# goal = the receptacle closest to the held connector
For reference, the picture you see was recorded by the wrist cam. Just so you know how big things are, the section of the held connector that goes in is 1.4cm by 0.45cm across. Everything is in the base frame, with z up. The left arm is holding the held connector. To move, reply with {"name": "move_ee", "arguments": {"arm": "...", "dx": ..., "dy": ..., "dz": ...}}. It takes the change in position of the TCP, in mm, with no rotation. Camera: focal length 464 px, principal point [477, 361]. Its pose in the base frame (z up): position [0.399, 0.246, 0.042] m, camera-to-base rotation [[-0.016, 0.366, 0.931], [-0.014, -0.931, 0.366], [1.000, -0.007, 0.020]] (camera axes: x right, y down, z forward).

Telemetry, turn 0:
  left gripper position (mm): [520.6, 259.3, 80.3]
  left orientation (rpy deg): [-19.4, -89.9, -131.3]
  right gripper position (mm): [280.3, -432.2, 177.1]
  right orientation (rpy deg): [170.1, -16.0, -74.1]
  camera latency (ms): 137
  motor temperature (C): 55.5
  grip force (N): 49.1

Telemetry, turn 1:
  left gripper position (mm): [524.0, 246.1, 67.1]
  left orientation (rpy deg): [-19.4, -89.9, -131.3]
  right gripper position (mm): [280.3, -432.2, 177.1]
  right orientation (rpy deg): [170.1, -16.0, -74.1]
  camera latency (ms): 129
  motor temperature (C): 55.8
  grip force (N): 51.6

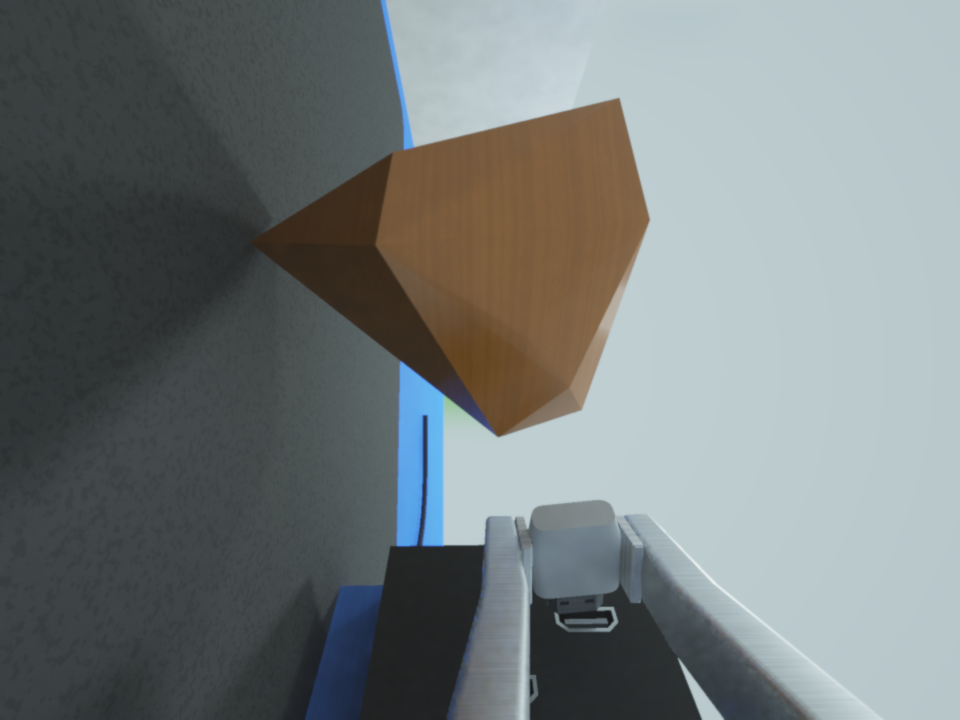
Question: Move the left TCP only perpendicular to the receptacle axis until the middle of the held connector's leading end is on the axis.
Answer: {"name": "move_ee", "arguments": {"arm": "left", "dx": 0.1, "dy": 0.1, "dz": 3.6}}
